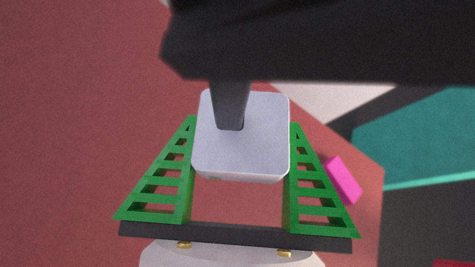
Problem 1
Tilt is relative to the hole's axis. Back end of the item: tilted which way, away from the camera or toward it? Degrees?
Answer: Toward the camera, 7.9°

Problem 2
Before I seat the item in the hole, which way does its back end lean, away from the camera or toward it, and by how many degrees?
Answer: Toward the camera, by 7.9 degrees.

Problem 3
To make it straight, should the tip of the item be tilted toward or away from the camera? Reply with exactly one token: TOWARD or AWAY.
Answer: TOWARD

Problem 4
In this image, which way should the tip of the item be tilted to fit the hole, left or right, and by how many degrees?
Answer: Right, 2.0 degrees

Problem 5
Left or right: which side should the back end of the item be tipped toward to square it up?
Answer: Left

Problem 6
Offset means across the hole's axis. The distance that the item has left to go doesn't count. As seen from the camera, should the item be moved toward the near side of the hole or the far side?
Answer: far
